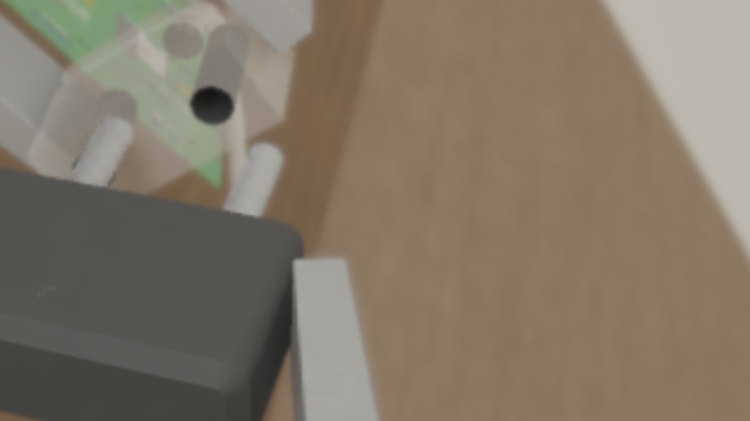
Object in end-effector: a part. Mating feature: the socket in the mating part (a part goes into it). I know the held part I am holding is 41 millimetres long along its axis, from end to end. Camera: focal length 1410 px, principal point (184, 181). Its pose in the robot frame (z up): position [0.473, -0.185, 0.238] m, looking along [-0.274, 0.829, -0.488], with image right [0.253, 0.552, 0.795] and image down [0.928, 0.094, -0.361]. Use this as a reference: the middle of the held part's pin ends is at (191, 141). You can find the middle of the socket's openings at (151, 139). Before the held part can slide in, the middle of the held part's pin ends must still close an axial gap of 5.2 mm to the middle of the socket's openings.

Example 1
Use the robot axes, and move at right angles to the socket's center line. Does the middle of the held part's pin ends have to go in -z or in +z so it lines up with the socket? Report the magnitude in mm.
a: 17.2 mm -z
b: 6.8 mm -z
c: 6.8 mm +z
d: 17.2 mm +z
b

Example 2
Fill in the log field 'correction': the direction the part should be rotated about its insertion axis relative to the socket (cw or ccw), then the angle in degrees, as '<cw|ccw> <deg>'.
ccw 35.8

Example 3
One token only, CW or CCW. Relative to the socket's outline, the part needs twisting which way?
CCW

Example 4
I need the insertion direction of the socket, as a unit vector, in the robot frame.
[-0.70, 0.71, -0.08]

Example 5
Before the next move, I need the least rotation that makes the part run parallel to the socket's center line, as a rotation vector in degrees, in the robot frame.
[-9, -9, -1]

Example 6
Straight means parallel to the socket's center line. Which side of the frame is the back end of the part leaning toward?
Left

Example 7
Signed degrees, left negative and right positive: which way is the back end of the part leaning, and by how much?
-7.6°

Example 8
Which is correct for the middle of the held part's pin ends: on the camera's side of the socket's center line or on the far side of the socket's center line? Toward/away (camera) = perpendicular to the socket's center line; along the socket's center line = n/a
camera's side

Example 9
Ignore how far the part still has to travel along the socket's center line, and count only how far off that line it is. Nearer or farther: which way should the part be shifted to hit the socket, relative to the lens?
Farther

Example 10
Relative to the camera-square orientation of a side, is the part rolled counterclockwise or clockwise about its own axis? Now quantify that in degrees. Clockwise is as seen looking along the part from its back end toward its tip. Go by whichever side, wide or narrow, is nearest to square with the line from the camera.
counterclockwise, 22.5°

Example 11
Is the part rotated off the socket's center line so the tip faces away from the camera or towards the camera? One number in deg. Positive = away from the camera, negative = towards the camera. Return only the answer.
-10.4

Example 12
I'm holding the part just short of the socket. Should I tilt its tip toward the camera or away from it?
Away from the camera.

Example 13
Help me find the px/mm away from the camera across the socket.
6.6

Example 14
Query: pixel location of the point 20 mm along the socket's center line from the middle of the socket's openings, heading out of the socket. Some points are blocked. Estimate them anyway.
(121, 231)

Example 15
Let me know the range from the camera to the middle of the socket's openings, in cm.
17.8 cm

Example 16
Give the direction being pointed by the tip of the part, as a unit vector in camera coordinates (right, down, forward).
[0.32, -0.64, 0.70]

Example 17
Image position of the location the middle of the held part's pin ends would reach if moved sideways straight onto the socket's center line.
(144, 161)

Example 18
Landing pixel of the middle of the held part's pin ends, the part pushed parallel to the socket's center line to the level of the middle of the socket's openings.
(197, 119)
